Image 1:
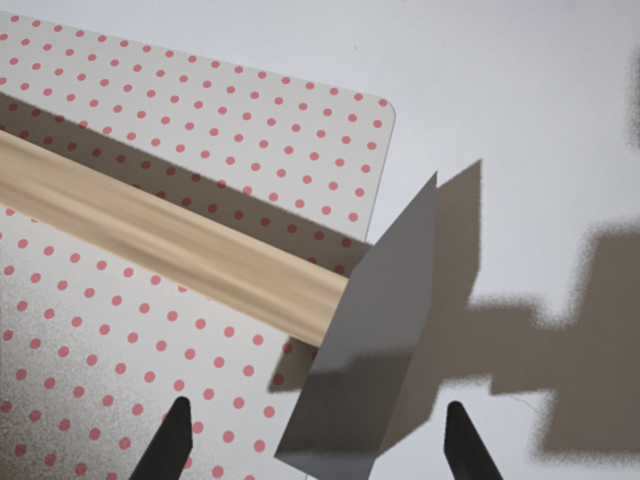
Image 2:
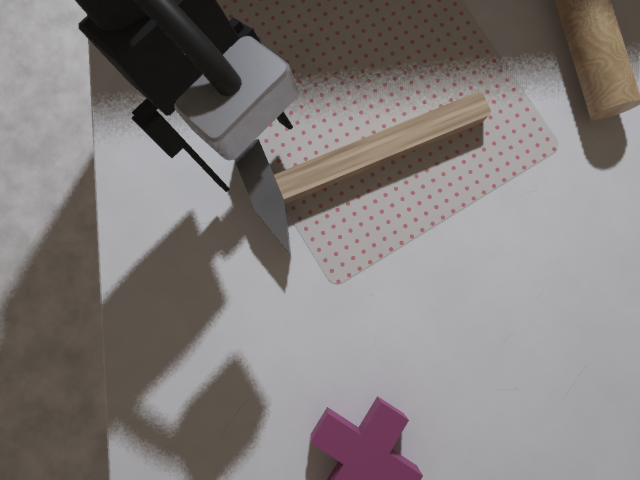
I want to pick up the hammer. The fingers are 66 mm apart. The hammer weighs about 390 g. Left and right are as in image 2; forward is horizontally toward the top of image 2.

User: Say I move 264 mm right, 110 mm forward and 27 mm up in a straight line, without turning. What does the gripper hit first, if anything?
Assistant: The hammer
